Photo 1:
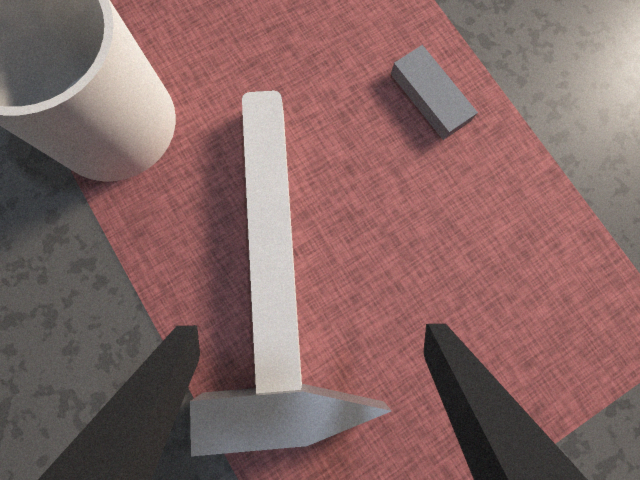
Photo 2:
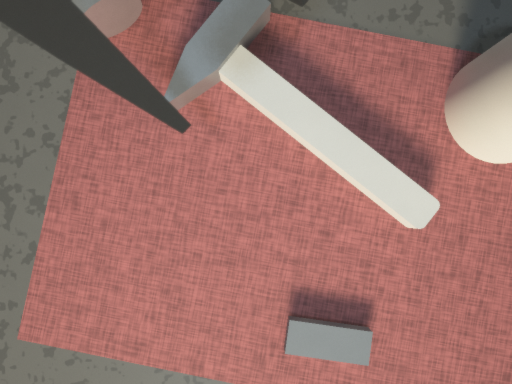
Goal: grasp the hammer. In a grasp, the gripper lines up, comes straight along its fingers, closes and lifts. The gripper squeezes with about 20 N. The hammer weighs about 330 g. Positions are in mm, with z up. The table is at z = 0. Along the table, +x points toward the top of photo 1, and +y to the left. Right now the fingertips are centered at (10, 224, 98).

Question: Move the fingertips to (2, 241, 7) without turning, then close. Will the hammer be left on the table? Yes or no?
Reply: No

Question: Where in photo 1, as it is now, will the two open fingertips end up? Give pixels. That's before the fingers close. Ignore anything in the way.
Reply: (212, 348) and (345, 347)

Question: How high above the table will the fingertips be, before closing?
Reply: 7 mm

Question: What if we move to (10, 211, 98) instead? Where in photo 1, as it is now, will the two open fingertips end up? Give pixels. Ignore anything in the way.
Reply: (243, 339) and (468, 338)

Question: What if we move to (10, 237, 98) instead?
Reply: (154, 339) and (381, 338)
